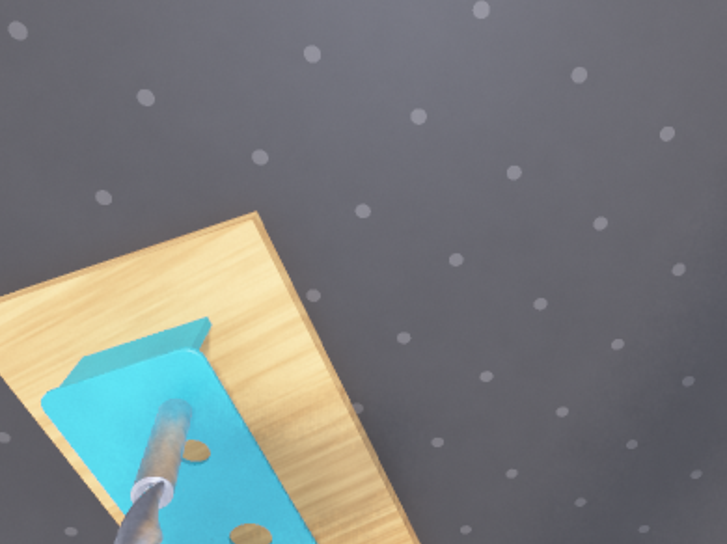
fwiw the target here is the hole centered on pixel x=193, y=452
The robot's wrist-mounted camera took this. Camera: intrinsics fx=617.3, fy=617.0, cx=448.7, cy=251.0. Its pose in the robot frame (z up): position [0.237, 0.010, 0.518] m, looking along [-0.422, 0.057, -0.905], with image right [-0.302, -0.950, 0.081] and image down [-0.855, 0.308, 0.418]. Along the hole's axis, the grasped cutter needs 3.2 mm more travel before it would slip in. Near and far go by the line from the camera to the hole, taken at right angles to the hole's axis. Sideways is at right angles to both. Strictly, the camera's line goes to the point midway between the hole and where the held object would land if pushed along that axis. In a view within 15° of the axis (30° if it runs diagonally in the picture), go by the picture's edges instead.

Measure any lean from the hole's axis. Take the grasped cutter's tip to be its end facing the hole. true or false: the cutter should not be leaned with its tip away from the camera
true
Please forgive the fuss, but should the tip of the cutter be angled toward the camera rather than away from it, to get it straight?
Yes
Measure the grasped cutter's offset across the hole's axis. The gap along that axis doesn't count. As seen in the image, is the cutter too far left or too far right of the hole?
Too far left
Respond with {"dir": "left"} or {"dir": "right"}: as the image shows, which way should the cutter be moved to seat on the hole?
{"dir": "right"}
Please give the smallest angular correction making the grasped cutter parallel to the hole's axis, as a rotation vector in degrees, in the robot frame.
[-13, -5, 0]
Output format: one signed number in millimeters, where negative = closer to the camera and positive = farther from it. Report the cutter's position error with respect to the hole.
-15
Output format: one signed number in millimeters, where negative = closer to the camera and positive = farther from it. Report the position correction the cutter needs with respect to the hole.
15
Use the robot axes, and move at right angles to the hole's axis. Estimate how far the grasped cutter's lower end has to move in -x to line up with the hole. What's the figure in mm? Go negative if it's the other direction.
17
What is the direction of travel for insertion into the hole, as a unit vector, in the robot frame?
[0.00, 0.00, -1.00]
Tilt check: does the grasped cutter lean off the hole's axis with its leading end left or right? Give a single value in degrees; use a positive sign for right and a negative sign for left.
-6
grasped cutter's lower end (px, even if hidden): (175, 411)
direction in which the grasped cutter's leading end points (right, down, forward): [-0.27, -0.27, 0.93]
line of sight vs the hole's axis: 45°
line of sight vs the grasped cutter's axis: 30°
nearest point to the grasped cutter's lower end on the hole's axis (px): (189, 460)
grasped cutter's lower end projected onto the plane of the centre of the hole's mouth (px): (179, 403)
